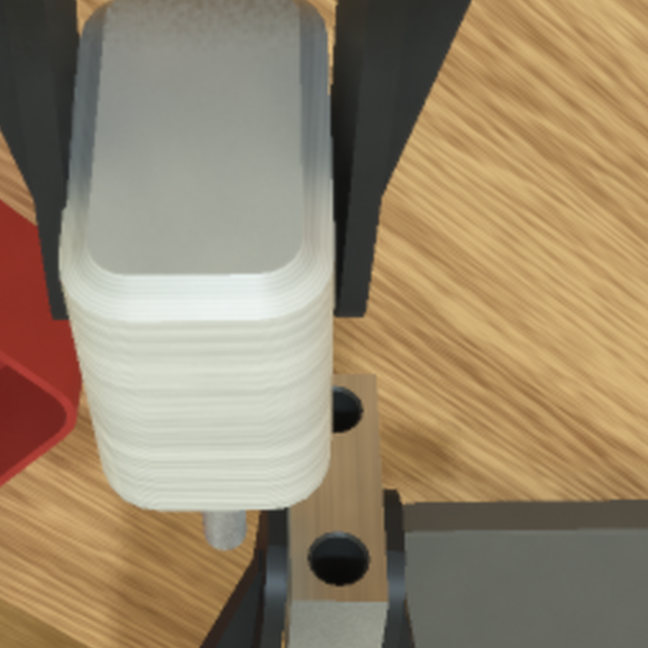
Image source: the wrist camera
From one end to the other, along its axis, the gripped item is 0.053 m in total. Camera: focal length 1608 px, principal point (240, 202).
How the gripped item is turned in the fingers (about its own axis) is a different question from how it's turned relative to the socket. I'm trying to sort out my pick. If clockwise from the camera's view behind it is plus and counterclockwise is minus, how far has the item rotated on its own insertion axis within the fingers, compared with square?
1.6°
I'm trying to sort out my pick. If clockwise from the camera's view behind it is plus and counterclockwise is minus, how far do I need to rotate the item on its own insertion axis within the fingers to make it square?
-1.6°
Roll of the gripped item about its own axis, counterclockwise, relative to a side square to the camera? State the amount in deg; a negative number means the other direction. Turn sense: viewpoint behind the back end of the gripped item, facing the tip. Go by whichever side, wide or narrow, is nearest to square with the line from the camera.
-5.3
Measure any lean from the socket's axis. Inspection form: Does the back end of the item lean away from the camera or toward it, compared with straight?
The back end leans 5.9° toward the camera.
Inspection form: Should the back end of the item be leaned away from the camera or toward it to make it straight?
The back end should be leaned 5.9° away from the camera.
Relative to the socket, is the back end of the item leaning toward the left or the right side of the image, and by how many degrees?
Toward the left side, 2.2 degrees
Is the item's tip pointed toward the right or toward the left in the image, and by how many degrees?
Toward the right, 2.2°
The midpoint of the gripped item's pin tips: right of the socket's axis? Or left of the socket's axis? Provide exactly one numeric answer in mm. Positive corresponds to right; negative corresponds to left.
-11.8
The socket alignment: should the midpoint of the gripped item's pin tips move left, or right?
Right
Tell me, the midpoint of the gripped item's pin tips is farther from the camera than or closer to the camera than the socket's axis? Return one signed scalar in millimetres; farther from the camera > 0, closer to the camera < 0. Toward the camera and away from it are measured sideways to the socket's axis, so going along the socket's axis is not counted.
-1.6
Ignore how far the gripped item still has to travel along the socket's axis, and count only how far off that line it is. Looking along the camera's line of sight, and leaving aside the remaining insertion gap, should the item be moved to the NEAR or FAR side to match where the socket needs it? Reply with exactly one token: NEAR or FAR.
FAR
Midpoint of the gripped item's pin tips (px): (226, 448)
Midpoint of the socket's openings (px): (336, 481)
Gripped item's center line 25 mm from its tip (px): (215, 318)
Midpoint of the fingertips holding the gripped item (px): (208, 277)
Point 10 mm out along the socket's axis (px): (341, 428)
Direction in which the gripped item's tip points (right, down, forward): [0.04, 0.60, 0.80]
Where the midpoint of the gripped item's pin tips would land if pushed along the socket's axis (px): (226, 487)
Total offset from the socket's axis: 11.9 mm
